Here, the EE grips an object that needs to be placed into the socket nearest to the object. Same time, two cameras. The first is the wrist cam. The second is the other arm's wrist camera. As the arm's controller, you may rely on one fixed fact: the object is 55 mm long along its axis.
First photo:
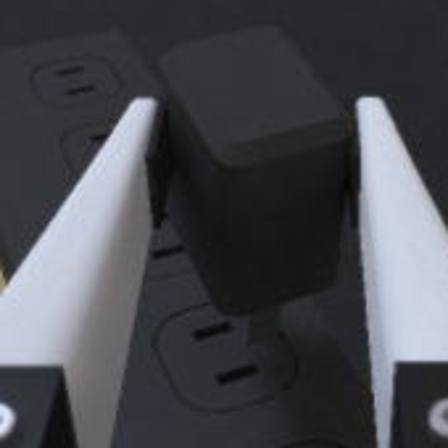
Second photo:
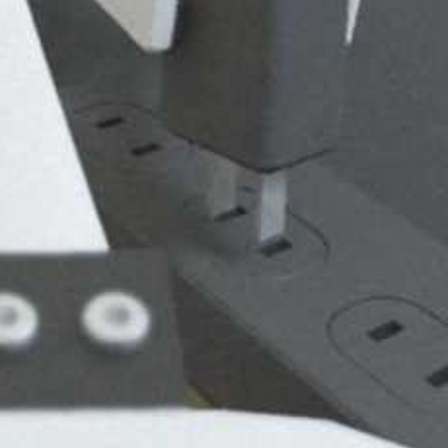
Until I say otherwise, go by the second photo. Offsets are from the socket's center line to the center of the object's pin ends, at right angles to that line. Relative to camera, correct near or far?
Far
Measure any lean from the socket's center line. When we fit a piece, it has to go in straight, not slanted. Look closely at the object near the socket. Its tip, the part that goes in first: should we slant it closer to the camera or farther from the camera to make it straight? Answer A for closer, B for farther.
B
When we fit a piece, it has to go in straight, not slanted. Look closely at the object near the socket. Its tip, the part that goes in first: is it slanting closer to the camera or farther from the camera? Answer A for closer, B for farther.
A
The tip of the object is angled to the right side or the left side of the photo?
It is angled to the right side.
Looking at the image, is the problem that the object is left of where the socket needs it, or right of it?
It's left of it.
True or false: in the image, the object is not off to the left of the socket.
False
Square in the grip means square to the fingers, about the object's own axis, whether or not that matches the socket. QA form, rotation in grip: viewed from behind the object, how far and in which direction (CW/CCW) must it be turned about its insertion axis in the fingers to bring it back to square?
25.1° CW
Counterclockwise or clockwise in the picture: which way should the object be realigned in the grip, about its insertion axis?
clockwise
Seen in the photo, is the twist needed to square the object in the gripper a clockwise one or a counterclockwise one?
It's a clockwise twist.
